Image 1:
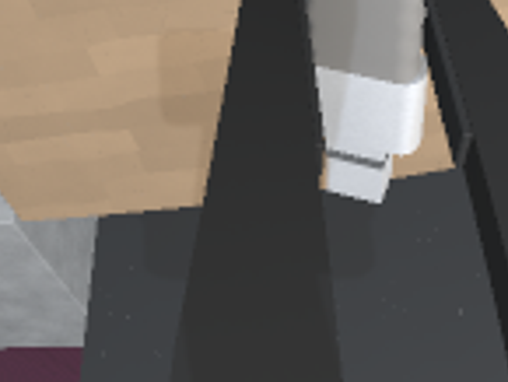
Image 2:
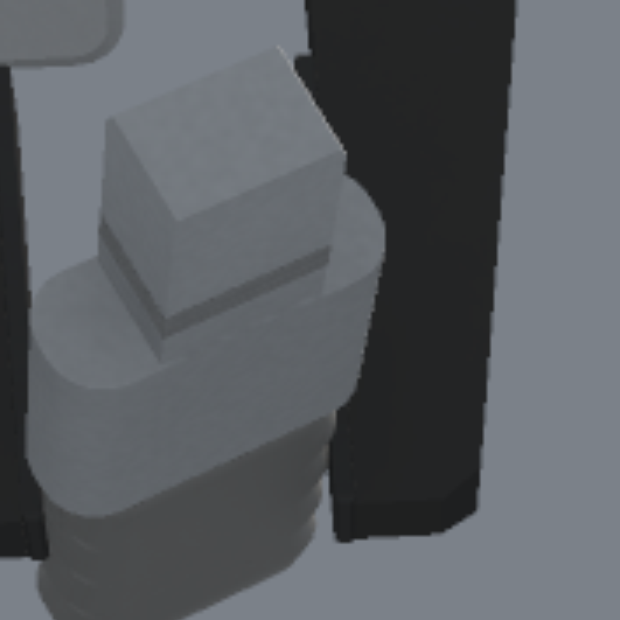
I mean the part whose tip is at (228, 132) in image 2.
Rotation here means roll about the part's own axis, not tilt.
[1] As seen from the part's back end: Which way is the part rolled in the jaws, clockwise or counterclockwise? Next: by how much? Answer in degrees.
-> clockwise, 25.3 degrees

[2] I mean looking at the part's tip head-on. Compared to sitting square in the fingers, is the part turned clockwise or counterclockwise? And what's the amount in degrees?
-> counterclockwise, 25.3 degrees

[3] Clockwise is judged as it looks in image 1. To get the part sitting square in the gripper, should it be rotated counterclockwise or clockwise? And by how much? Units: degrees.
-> counterclockwise, 25.3 degrees

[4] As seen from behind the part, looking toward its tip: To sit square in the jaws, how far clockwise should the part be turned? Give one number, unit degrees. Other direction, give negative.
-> -25.3
